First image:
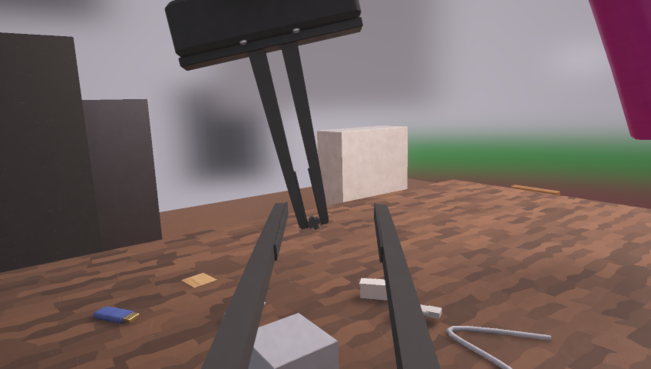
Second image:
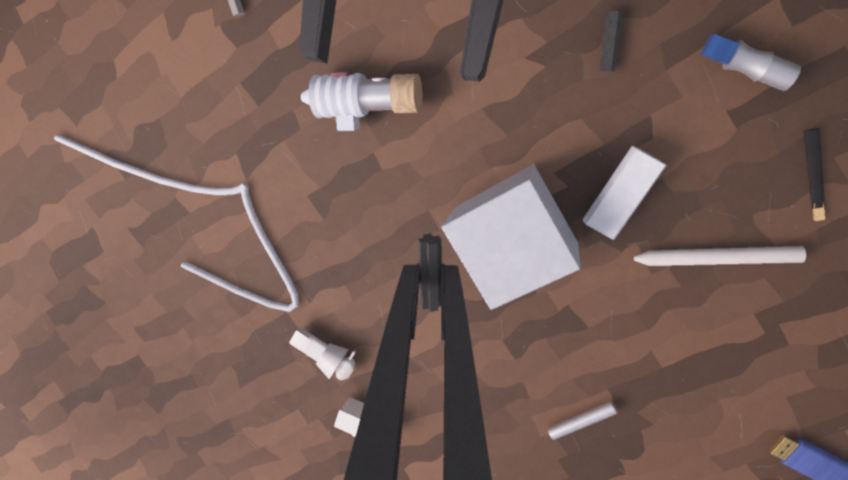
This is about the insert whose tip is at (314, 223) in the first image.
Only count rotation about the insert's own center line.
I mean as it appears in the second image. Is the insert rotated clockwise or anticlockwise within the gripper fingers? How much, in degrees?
18 degrees anticlockwise
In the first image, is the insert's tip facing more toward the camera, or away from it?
Toward
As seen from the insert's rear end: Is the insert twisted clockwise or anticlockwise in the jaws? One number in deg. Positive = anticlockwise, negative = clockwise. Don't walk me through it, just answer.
-18
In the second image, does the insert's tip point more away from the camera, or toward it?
Toward
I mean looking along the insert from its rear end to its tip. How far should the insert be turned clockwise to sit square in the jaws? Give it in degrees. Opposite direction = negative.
-18
